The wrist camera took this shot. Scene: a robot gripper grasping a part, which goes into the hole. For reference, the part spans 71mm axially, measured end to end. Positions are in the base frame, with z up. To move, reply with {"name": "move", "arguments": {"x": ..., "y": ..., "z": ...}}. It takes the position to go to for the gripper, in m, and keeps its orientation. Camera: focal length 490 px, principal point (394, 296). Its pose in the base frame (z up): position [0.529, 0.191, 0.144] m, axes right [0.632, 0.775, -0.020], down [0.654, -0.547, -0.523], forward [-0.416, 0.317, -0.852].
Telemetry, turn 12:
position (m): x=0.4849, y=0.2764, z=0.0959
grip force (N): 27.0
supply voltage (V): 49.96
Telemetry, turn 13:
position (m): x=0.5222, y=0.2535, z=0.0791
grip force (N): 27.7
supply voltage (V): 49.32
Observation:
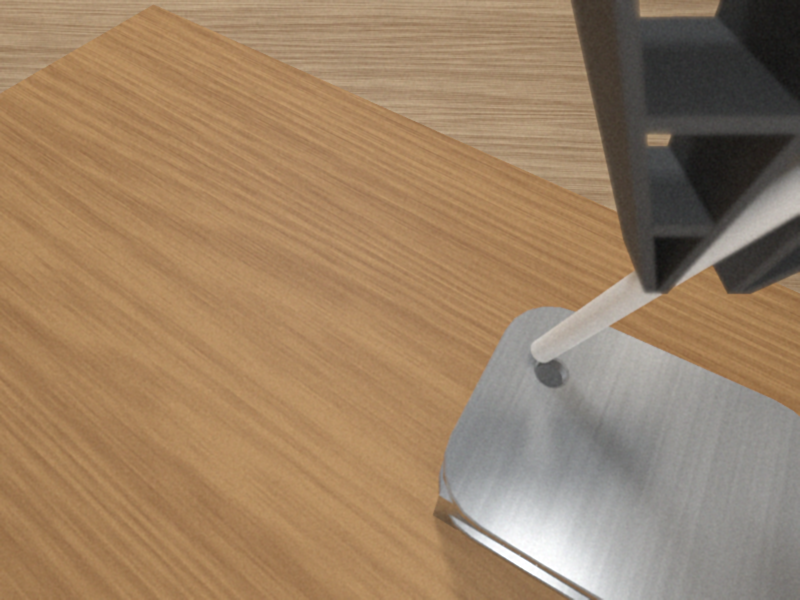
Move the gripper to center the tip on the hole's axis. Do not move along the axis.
{"name": "move", "arguments": {"x": 0.5270, "y": 0.2525, "z": 0.0791}}

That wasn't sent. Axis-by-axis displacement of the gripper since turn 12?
x=0.0373, y=-0.0229, z=-0.0168
